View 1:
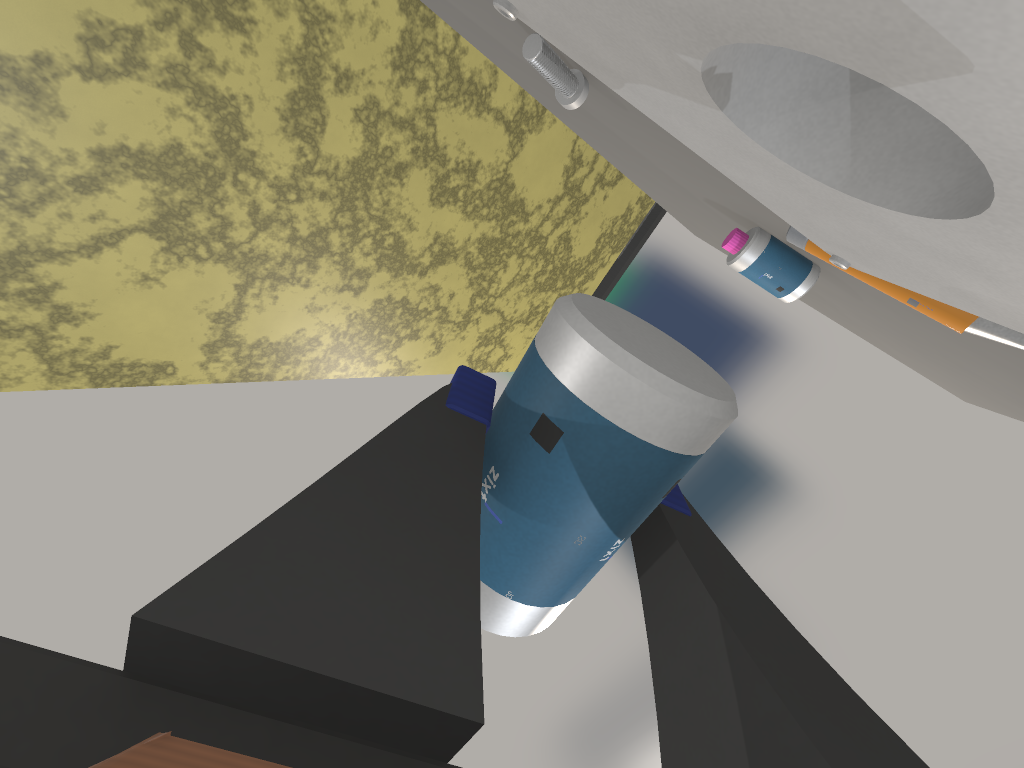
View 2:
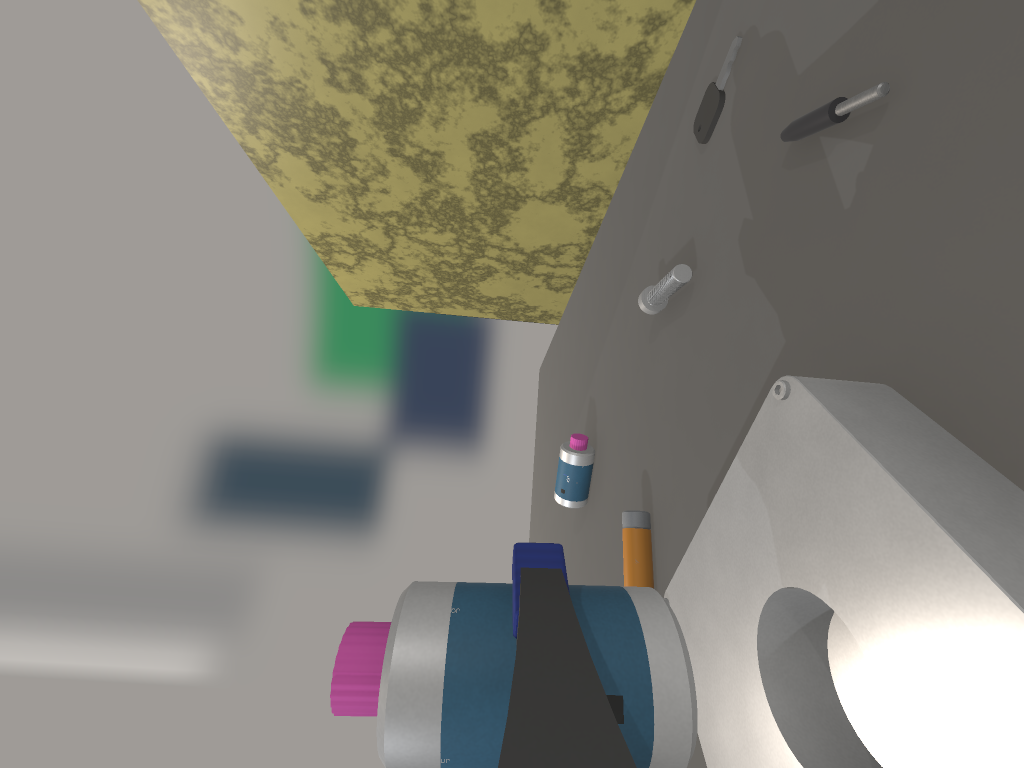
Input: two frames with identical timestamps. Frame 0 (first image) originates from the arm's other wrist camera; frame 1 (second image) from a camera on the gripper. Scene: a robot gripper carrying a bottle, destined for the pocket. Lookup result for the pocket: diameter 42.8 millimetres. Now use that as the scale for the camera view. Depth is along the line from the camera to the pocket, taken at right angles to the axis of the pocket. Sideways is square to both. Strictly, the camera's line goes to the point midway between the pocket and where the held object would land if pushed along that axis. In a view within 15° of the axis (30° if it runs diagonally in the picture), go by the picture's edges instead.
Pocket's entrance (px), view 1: (825, 139)
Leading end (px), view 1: (651, 342)
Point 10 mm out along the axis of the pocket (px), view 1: (774, 203)
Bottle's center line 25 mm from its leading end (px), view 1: (578, 443)
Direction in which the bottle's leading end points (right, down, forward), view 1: [0.46, -0.79, -0.42]
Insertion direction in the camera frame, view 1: [0.50, -0.76, -0.42]
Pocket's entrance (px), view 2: (809, 681)
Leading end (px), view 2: (665, 672)
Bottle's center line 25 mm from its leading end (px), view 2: (562, 670)
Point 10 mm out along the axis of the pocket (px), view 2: (770, 678)
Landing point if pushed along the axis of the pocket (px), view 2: (816, 681)
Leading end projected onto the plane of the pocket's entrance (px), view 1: (820, 129)
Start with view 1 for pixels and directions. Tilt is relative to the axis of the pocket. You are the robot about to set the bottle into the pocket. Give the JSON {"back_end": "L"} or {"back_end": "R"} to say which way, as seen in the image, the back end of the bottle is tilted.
{"back_end": "R"}
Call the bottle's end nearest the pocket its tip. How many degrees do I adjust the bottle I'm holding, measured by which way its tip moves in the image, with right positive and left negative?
3°
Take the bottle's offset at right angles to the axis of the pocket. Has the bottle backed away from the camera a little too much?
No
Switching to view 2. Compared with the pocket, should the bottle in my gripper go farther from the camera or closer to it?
It should go farther from the camera.
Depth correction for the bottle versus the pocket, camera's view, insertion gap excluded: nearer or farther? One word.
farther
